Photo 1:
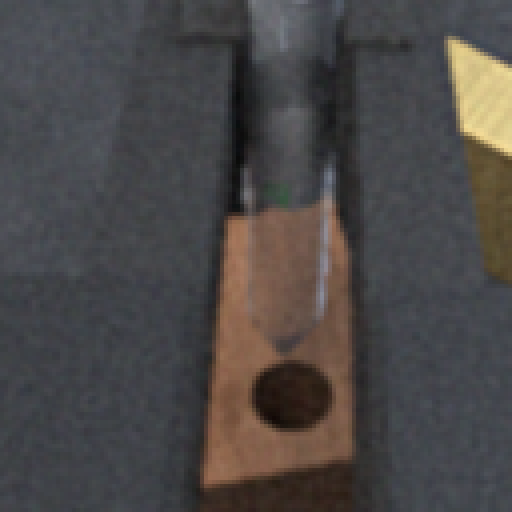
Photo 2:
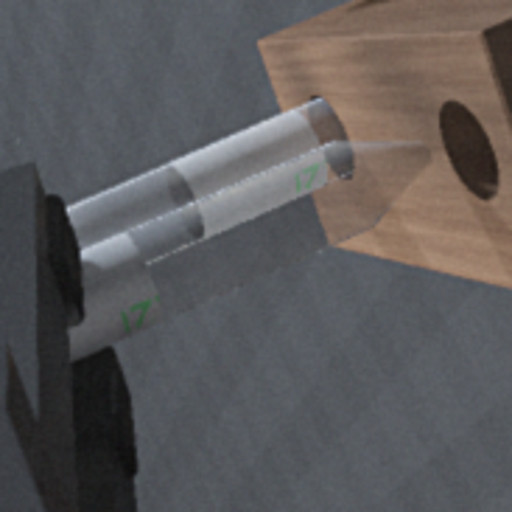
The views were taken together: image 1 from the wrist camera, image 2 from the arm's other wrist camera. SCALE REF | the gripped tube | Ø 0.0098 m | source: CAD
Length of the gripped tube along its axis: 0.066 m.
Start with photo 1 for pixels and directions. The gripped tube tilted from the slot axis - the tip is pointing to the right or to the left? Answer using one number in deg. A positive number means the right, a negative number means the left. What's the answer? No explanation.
0.5
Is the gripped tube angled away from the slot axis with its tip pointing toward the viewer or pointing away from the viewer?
Toward
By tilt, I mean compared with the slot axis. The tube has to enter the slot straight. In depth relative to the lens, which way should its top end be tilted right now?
Toward the lens
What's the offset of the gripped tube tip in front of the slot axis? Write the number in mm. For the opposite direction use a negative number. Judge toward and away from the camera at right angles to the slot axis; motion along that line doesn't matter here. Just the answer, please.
-6
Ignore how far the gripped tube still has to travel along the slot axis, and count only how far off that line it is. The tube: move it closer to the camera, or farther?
Closer
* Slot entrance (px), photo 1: x=291, y=395
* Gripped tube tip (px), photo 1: x=283, y=348
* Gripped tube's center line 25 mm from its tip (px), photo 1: x=288, y=224
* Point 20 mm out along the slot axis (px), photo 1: x=297, y=305
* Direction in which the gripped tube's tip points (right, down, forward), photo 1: [-0.07, 0.73, 0.67]
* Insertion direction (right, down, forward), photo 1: [-0.08, 0.71, 0.70]
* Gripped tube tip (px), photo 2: x=426, y=152
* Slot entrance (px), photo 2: x=468, y=150
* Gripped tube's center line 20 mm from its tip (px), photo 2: x=256, y=227
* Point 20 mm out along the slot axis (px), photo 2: x=296, y=228
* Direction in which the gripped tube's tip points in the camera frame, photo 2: [0.90, -0.40, 0.17]
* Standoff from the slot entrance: 2 mm
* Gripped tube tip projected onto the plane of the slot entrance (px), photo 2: x=440, y=146
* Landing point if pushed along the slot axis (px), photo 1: x=283, y=355
